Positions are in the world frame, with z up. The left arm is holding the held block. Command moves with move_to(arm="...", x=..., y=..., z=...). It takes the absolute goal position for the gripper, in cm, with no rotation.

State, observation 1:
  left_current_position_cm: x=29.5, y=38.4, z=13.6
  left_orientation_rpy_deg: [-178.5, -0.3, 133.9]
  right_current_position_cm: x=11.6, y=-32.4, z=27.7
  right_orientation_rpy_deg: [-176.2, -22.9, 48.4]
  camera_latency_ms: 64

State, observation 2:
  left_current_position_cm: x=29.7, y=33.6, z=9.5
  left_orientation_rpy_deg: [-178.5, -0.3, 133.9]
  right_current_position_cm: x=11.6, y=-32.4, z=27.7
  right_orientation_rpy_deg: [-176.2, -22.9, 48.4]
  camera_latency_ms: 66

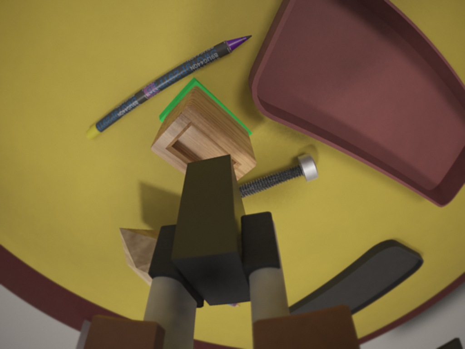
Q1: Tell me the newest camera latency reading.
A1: 66 ms
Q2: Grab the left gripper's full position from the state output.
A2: x=29.7, y=33.6, z=9.5
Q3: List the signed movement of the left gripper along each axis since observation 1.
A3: x=0.2, y=-4.8, z=-4.1
